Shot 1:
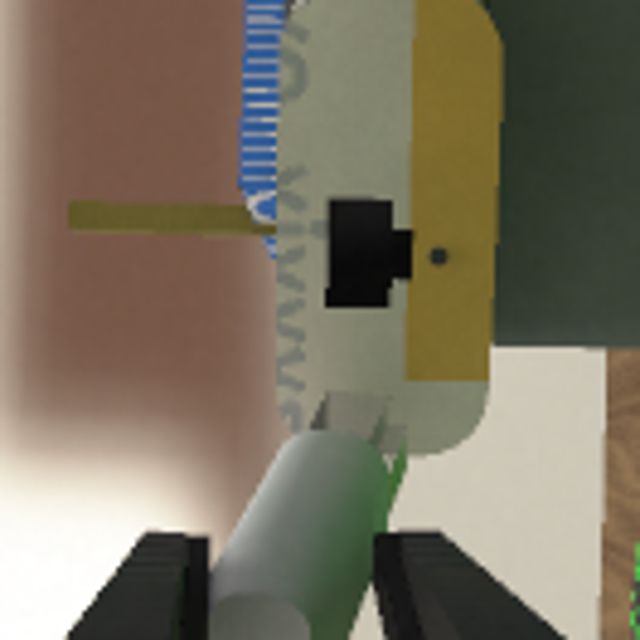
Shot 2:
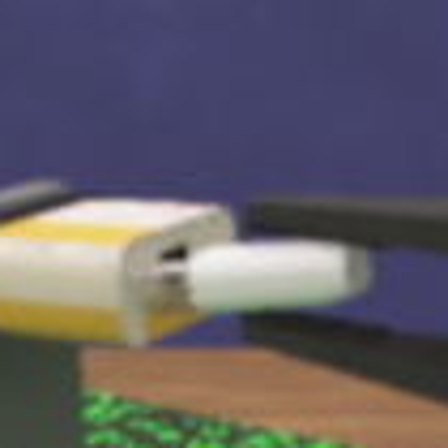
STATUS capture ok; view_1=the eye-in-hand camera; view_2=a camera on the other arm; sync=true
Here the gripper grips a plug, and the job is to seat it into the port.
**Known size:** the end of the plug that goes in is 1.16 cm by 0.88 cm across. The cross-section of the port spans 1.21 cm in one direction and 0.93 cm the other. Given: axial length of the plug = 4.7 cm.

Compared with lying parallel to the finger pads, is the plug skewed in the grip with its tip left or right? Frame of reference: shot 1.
Right
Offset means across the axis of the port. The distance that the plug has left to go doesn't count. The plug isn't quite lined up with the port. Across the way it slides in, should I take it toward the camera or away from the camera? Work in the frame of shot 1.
toward
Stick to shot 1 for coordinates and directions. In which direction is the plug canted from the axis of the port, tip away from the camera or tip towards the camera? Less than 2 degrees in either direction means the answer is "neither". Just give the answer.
neither
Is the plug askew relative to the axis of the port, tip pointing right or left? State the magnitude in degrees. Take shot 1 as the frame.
9 degrees right
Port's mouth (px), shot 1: (359, 253)
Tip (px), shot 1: (357, 442)
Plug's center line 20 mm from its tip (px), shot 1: (322, 519)
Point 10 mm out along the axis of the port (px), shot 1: (357, 279)
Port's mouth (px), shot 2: (174, 263)
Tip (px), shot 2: (145, 285)
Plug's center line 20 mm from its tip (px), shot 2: (229, 278)
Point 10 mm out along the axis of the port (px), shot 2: (214, 266)
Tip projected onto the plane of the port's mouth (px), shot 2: (126, 284)
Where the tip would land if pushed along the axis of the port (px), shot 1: (358, 427)
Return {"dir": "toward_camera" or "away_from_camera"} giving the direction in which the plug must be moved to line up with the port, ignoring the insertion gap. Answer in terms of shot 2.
{"dir": "away_from_camera"}
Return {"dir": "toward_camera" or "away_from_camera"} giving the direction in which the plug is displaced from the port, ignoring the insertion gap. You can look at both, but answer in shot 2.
{"dir": "toward_camera"}
